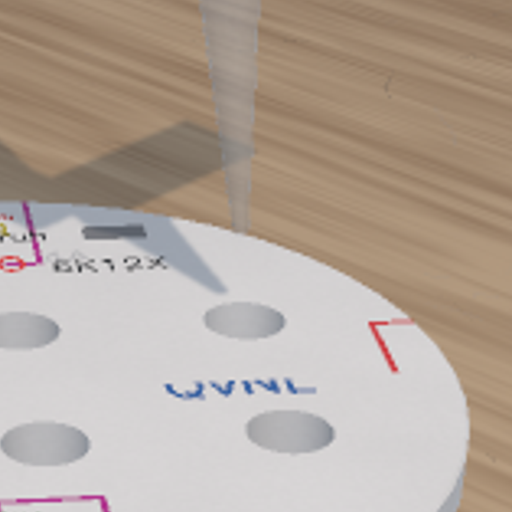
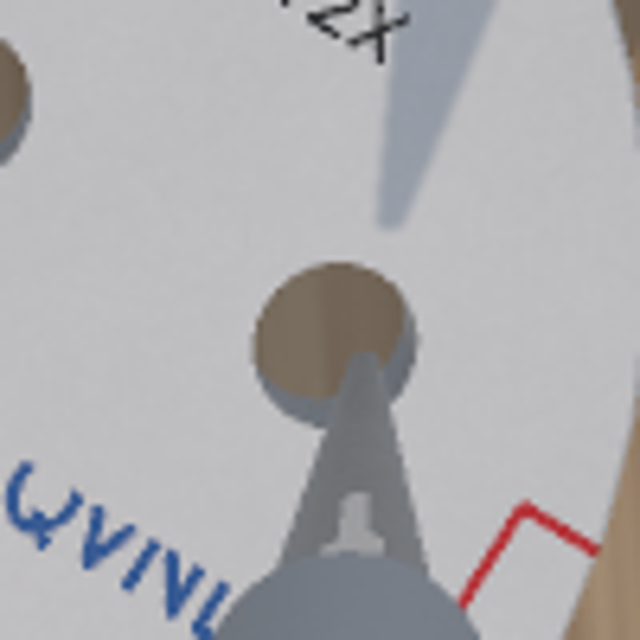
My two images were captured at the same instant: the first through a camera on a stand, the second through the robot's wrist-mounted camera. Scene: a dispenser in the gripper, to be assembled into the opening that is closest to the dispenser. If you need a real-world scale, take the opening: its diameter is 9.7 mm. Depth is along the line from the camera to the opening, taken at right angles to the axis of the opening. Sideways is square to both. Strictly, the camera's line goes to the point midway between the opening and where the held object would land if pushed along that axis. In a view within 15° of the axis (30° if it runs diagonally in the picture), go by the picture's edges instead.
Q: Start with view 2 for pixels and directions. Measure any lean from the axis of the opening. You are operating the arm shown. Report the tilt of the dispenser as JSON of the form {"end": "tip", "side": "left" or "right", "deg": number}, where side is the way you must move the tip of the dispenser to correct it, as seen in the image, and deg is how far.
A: {"end": "tip", "side": "left", "deg": 8}

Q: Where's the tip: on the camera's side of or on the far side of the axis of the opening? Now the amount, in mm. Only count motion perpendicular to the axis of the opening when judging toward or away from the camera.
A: camera's side, 1.6 mm

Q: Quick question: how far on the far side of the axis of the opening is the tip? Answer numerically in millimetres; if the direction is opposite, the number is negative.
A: -1.6

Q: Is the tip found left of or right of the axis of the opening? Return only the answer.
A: right

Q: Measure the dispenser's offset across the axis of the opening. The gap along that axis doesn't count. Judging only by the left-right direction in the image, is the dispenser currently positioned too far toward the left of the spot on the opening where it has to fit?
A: No
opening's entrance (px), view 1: (244, 320)
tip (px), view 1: (240, 230)
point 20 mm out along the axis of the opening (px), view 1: (255, 155)
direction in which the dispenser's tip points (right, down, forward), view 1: [0.10, 0.71, 0.70]
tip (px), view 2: (364, 367)
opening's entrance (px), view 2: (335, 345)
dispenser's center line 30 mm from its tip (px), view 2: (353, 568)
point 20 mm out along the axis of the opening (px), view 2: (384, 457)
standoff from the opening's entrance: 10.4 mm
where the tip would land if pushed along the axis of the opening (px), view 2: (340, 314)
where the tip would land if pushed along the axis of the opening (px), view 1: (235, 314)
